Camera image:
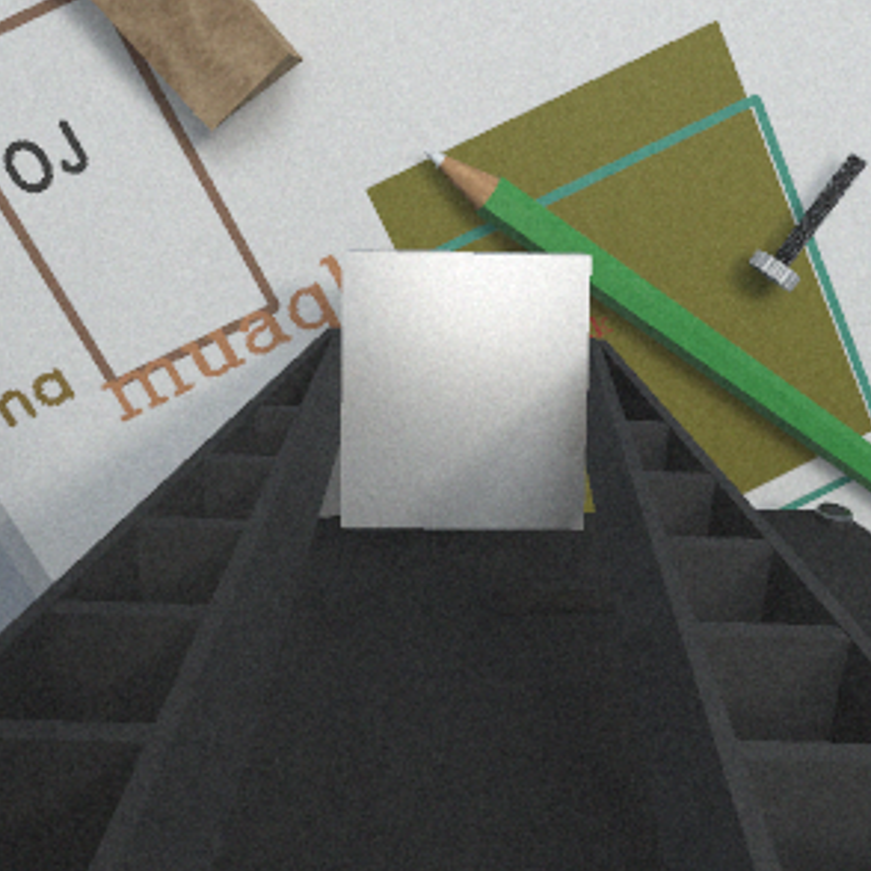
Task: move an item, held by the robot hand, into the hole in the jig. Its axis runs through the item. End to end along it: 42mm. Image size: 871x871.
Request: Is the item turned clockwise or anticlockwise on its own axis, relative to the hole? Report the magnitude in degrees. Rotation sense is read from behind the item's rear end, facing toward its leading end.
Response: Clockwise, 5 degrees
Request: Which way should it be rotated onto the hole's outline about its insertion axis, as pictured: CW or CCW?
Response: CCW
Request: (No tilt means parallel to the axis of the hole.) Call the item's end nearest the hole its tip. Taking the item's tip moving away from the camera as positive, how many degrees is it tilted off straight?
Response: -8°
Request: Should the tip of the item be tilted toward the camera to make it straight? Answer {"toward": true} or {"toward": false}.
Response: {"toward": false}
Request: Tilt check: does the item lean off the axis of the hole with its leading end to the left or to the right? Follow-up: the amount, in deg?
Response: Right, 2 degrees
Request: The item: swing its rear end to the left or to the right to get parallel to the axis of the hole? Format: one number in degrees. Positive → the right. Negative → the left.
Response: 2
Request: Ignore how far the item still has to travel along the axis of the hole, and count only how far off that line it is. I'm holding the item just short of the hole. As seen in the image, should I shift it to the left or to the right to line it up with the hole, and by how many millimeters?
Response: To the right, 24.1 mm
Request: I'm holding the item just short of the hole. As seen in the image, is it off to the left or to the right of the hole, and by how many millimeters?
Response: To the left, 24.1 mm
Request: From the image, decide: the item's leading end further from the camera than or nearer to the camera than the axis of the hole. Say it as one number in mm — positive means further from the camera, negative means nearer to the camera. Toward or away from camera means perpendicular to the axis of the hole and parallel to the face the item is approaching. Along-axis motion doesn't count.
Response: 0.1
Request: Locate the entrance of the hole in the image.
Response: (613, 600)
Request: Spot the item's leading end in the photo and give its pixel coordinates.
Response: (462, 522)
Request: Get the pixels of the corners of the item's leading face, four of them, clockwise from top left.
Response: (346, 514), (578, 516), (583, 530), (340, 528)
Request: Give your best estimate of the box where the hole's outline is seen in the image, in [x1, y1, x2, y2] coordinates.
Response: [491, 585, 736, 616]
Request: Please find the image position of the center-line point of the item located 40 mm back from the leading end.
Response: (467, 266)
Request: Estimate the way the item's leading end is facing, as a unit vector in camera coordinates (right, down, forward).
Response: [-0.02, 1.00, 0.06]
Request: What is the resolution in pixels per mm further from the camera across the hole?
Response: 3.6
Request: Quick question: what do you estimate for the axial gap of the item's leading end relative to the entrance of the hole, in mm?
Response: 11.3 mm
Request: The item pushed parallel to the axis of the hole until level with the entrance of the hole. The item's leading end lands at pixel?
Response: (460, 588)
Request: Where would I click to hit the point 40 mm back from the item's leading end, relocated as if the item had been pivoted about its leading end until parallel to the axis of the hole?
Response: (471, 270)
